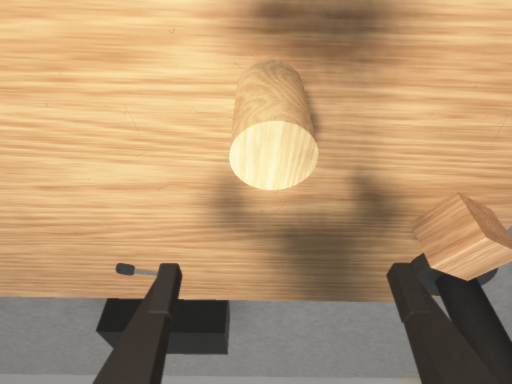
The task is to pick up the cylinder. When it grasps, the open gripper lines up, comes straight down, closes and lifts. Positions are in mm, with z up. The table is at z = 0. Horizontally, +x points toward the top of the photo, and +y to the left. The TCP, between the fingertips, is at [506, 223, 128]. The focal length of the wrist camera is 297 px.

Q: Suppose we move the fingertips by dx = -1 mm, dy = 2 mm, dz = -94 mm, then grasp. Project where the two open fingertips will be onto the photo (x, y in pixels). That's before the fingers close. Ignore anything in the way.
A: [205, 128] and [336, 128]

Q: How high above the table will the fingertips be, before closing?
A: 34 mm

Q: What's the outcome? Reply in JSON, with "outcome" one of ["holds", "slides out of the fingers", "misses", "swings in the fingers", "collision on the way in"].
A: {"outcome": "holds"}
